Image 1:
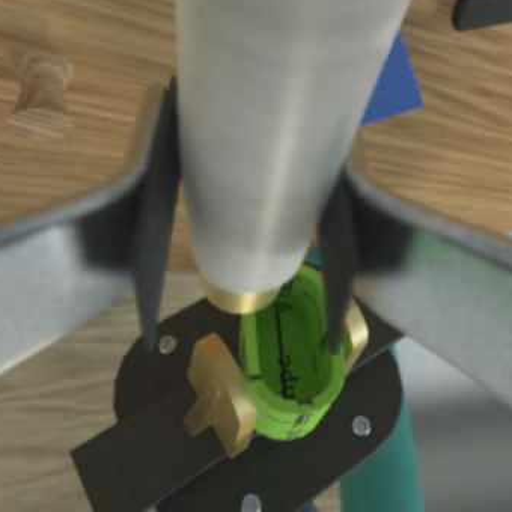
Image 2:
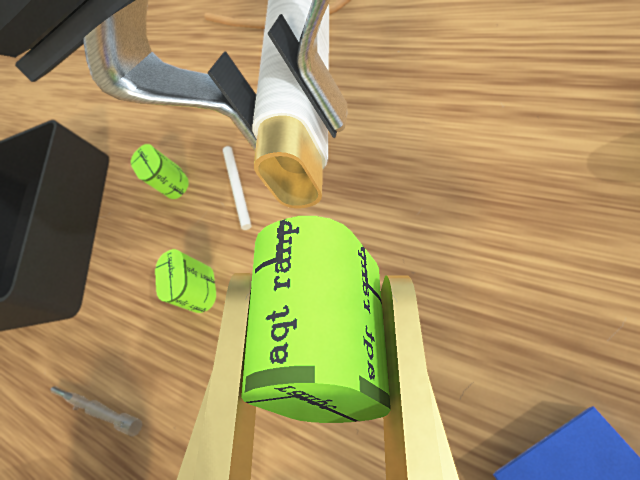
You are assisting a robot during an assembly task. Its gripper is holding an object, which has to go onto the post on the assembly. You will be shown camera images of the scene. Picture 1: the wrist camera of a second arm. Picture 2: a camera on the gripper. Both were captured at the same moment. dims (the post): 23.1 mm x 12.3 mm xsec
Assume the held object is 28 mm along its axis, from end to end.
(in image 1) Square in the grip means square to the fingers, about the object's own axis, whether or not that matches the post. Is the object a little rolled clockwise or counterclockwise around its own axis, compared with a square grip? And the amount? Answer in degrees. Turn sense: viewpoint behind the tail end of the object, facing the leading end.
Counterclockwise, 27°
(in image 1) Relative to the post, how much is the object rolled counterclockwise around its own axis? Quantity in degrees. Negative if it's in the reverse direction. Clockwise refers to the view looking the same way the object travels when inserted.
7
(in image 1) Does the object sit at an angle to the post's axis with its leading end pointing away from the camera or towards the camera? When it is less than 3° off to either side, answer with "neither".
neither
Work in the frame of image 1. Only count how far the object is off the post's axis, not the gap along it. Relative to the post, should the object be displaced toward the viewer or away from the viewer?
Away from the viewer
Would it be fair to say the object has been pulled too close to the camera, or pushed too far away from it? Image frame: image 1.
pulled
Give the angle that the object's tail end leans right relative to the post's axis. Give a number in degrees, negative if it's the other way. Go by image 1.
3
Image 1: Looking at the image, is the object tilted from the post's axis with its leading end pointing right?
No
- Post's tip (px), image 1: (234, 240)
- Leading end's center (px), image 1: (292, 332)
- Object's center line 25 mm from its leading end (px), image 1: (281, 367)
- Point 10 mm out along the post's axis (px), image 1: (230, 265)
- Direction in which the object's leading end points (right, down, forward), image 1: [0.06, -0.58, -0.81]
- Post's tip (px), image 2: (289, 182)
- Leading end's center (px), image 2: (320, 257)
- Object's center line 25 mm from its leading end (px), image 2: (320, 389)
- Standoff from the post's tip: 0.0272 m
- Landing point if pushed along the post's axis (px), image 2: (322, 150)
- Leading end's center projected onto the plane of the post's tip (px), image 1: (319, 280)
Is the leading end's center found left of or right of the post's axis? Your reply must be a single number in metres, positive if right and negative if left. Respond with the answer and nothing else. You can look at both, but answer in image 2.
0.0074
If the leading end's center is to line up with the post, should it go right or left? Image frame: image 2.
Left
